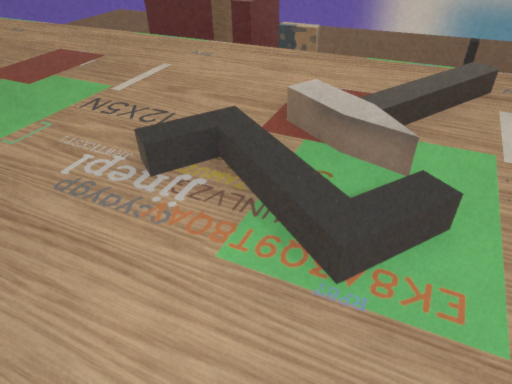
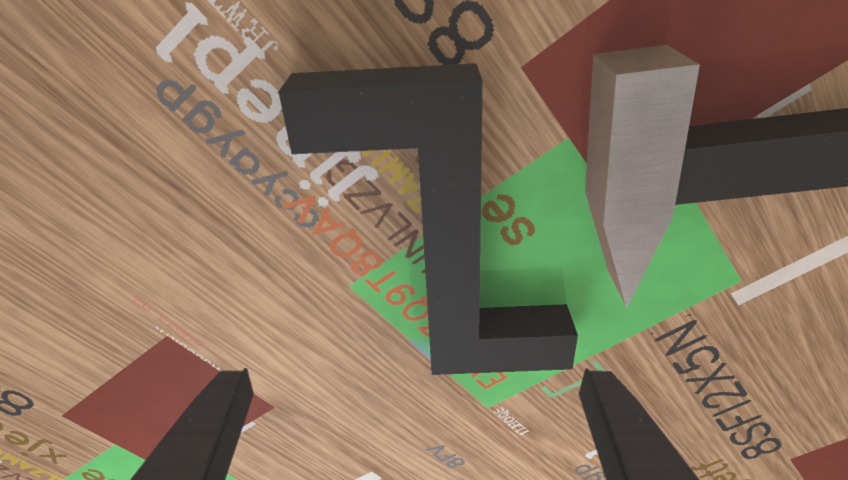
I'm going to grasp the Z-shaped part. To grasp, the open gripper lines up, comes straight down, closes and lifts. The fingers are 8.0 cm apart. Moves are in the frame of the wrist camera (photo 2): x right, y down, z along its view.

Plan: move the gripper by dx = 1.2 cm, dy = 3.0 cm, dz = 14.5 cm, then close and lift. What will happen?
A finger hits the Z-shaped part on the way in.

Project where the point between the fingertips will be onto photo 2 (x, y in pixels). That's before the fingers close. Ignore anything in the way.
[443, 361]

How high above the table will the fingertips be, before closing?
1.4 cm

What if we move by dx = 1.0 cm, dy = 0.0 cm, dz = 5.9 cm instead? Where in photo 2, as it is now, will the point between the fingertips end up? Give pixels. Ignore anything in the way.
[447, 335]

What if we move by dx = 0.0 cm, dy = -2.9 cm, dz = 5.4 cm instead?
[419, 254]

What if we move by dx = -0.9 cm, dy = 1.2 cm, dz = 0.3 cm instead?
[381, 426]

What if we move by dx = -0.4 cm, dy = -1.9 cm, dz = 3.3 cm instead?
[404, 290]
